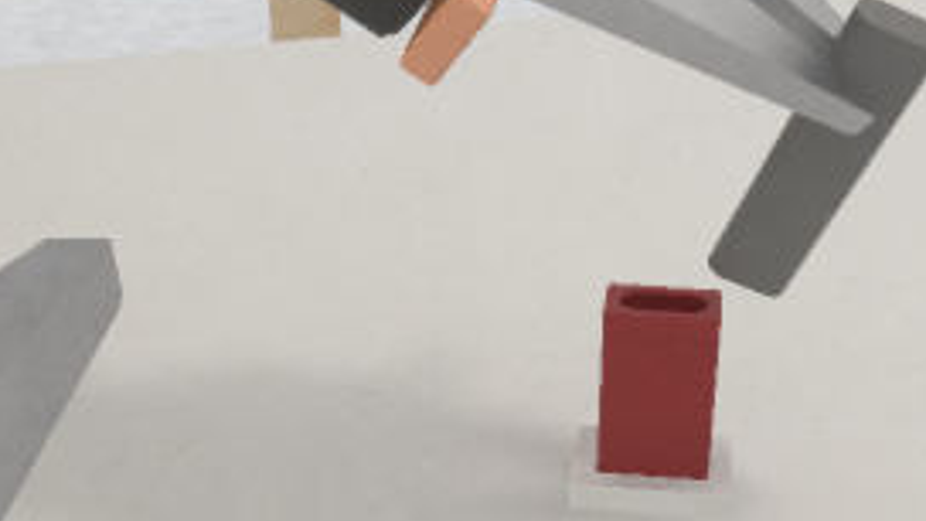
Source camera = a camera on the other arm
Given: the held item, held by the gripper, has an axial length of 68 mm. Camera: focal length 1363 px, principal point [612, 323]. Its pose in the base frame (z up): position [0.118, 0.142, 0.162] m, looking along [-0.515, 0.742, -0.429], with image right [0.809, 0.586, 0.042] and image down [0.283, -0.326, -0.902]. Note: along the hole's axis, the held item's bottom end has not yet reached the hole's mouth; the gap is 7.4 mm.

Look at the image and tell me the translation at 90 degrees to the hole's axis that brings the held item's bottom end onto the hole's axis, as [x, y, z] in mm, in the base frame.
[-14.1, -9.0, 0.0]

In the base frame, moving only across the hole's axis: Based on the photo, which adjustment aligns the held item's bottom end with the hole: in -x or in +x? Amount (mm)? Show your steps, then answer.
Move right ≈ -16.8 mm, along [0.86, 0.51, 0.00]
Move away from the camera ≈ -0.6 mm, along [-0.51, 0.86, 0.00]
x: -16.8 × 0.86 + -0.6 × -0.51 = -14.1 mm
So: 14.1 mm -x

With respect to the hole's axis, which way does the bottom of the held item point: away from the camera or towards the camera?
Away

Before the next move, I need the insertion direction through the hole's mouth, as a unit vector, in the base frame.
[0.00, 0.00, -1.00]

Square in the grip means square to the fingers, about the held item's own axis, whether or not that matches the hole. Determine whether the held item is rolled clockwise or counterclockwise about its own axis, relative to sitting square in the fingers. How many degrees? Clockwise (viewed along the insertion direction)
1° clockwise

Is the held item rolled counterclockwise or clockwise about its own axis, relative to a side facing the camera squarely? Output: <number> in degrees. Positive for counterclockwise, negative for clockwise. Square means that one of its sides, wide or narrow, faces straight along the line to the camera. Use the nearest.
14

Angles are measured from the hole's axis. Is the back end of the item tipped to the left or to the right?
right
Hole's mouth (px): [663, 301]
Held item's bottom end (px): [746, 273]
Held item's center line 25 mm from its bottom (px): [796, 193]
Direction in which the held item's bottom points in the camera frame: [-0.32, 0.59, 0.74]
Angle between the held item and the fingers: 74°
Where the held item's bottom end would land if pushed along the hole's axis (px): [743, 306]
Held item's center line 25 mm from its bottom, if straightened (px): [757, 157]
